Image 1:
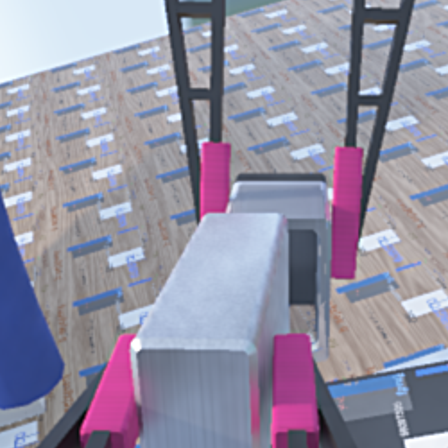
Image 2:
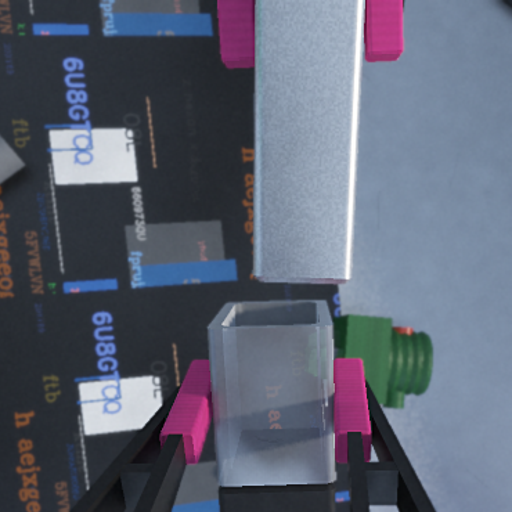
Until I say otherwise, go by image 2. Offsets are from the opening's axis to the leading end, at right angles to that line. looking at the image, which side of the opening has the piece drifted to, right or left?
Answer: right
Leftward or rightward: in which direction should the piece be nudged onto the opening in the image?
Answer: Leftward
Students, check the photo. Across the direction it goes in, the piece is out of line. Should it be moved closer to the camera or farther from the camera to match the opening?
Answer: Farther
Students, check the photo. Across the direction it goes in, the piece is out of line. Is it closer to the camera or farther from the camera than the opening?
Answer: Closer
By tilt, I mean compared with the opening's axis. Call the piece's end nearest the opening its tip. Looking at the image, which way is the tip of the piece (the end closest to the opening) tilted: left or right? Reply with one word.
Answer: left
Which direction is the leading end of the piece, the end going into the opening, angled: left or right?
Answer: left
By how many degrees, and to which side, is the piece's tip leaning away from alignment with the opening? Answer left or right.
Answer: 3 degrees, left
